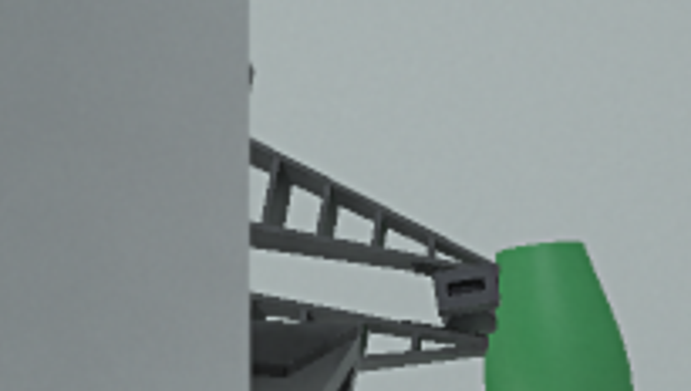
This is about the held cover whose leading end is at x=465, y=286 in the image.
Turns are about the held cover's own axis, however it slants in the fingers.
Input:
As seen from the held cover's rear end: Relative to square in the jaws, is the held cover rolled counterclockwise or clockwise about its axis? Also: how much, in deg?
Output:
clockwise, 19.4°
